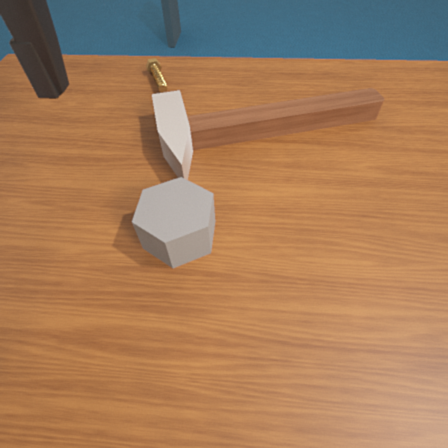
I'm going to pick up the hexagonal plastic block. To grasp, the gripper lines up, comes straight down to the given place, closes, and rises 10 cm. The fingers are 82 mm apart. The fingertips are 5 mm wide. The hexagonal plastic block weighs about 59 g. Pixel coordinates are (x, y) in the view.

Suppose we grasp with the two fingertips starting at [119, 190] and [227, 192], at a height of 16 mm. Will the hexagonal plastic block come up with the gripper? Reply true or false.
false
